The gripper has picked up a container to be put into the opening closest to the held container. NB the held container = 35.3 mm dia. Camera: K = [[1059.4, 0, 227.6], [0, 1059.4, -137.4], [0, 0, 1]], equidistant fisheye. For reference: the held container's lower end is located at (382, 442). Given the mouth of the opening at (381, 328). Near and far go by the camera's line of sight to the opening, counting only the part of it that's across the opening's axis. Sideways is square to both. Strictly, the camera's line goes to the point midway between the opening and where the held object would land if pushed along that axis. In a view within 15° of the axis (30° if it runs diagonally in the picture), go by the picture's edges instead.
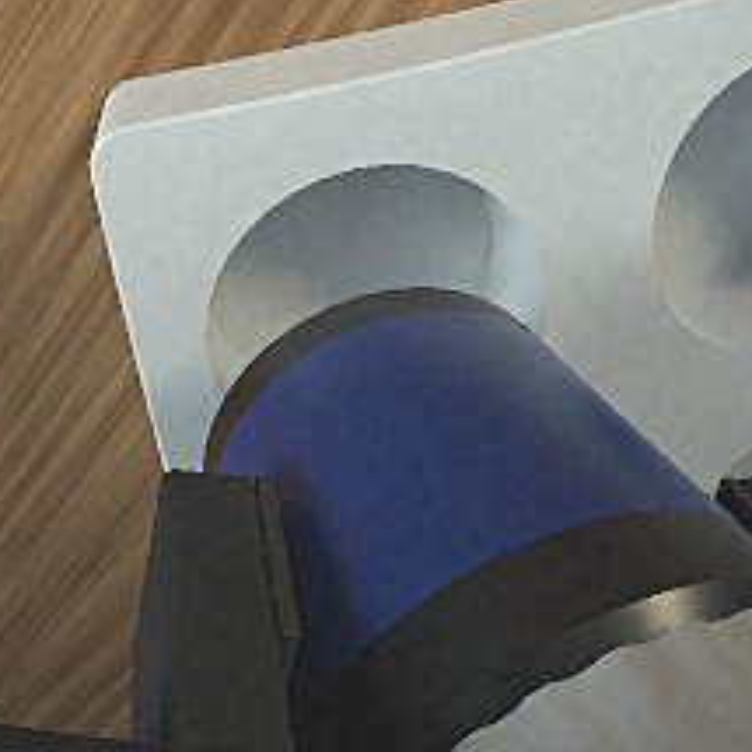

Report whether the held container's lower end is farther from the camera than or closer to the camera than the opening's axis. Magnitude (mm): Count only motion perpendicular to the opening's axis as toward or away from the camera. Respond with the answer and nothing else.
4 mm farther
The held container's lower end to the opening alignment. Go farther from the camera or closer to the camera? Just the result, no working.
closer
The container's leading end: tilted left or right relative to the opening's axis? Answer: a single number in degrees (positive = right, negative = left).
-5.9
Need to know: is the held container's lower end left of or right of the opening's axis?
left
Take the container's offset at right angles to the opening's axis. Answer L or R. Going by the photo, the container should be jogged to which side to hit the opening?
R
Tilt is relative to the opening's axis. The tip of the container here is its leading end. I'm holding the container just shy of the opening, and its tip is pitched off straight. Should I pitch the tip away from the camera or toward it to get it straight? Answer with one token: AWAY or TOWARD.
AWAY
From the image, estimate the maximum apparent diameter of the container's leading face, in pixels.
323
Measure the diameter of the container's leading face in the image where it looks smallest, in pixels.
249
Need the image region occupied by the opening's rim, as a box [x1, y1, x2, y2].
[205, 165, 547, 471]
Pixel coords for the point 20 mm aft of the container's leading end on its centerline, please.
(455, 560)
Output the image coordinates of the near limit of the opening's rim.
(321, 179)
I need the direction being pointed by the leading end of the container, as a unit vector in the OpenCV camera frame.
[-0.17, -0.01, 0.99]
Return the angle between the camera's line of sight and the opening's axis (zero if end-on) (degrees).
27.9
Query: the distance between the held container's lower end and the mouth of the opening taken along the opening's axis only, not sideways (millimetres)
14
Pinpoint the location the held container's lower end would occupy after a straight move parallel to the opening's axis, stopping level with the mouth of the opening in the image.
(357, 375)
